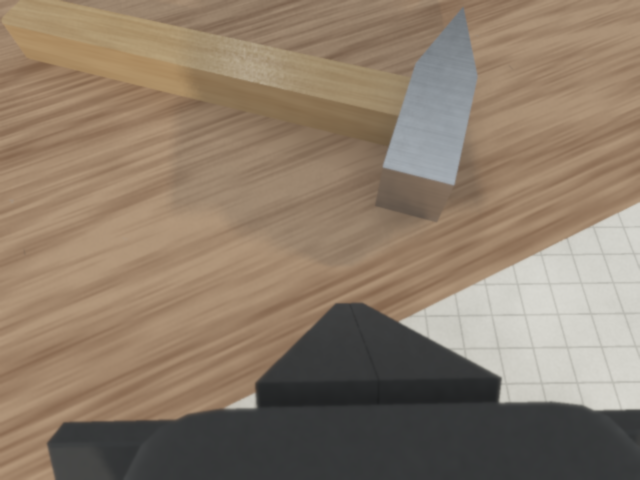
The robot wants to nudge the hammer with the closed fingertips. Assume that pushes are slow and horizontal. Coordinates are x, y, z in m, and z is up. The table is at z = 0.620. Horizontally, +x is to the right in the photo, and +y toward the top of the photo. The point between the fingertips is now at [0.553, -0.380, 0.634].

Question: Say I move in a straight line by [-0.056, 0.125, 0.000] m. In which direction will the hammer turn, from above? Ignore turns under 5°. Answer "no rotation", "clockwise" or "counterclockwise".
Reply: clockwise

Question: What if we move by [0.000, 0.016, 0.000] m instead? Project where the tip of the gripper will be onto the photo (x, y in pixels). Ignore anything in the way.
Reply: [347, 261]

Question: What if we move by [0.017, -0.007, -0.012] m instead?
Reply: [398, 338]

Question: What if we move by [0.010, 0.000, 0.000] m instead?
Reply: [380, 308]

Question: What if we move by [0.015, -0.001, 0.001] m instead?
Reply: [395, 311]

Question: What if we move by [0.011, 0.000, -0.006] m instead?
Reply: [380, 314]

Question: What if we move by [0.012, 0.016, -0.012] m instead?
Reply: [379, 277]
